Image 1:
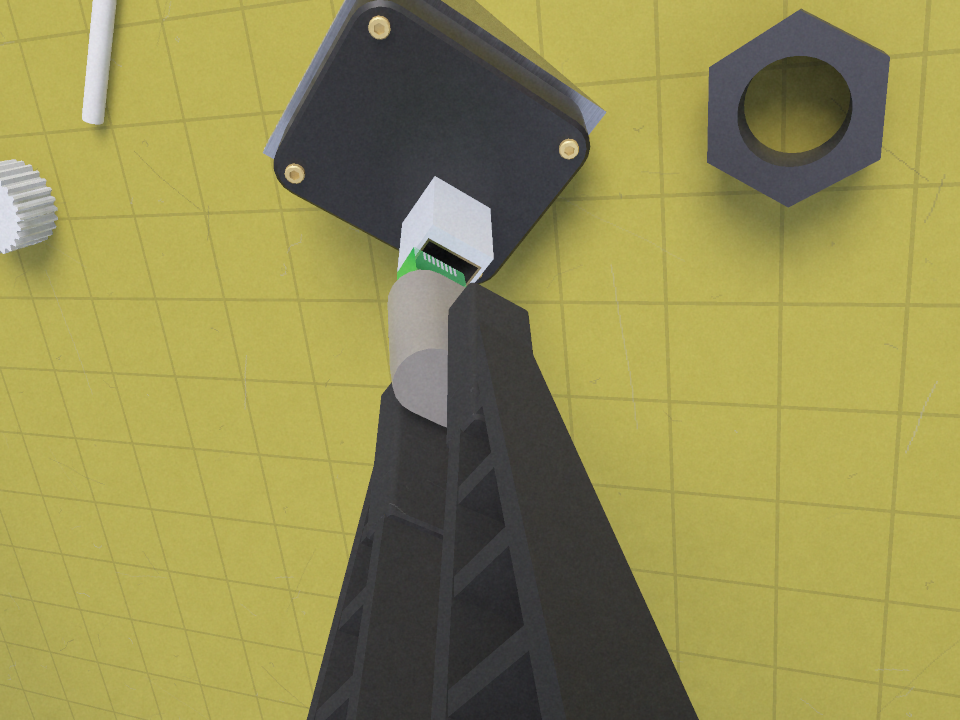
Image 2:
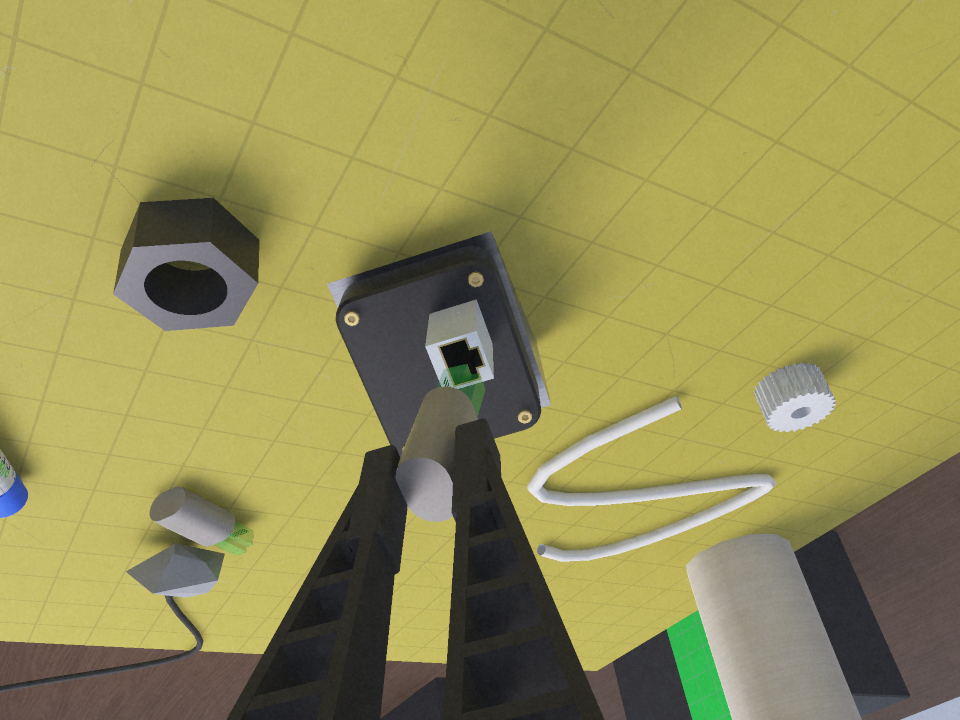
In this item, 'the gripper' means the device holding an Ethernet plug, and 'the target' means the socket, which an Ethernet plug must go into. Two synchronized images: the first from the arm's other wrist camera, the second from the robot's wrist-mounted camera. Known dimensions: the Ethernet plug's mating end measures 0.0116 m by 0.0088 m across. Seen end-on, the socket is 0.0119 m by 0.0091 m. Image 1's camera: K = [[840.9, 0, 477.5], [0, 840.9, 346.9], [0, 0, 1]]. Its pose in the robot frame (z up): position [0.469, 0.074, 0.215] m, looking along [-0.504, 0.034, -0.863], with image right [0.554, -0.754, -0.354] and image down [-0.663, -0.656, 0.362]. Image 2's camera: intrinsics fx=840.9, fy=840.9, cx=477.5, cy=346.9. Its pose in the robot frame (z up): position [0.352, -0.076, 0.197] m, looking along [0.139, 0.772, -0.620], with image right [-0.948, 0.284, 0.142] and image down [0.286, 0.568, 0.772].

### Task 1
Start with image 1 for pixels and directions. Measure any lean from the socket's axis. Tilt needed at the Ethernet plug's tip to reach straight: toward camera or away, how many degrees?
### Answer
Toward, 9°
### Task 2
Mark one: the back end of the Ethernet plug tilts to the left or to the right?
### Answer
right
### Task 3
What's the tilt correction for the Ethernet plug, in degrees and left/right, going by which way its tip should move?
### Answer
5° right
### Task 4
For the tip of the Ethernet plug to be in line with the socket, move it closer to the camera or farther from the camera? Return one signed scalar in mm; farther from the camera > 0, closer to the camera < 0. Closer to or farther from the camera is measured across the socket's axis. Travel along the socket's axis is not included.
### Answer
2.1
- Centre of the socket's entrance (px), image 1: x=445, y=266
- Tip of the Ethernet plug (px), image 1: x=430, y=272
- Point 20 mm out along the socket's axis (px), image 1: x=443, y=324
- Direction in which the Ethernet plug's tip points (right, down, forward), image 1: [-0.11, -0.49, 0.86]
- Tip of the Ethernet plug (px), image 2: x=462, y=384
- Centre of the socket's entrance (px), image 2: x=459, y=362
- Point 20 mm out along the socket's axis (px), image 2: x=458, y=399
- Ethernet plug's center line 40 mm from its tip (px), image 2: x=431, y=479
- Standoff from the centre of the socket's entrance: 5.8 mm
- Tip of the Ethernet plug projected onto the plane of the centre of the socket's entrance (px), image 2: x=463, y=374
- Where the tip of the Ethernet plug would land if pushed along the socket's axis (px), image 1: x=431, y=257
